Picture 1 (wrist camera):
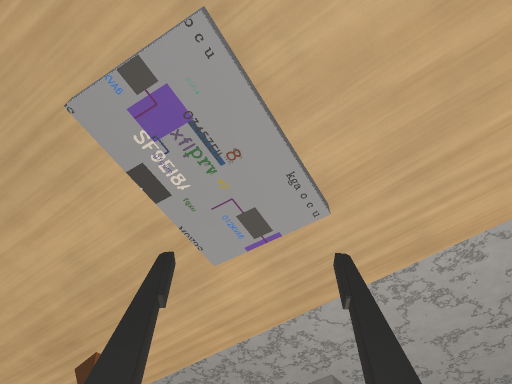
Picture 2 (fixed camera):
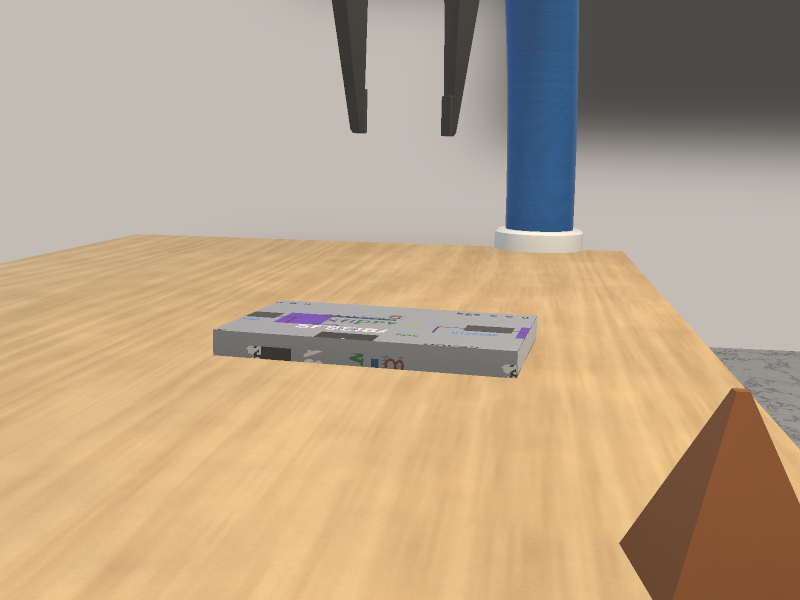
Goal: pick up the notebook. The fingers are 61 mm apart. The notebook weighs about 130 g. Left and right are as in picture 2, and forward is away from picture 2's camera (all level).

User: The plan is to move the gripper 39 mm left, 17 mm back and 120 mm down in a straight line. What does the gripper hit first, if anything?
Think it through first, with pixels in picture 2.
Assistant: Path of the gripper's tip: (405, 134) to (325, 364)
Height above the table: 107 mm to -13 mm
After 100 mm, a finger hits the notebook at (298, 323).
Answer: The notebook
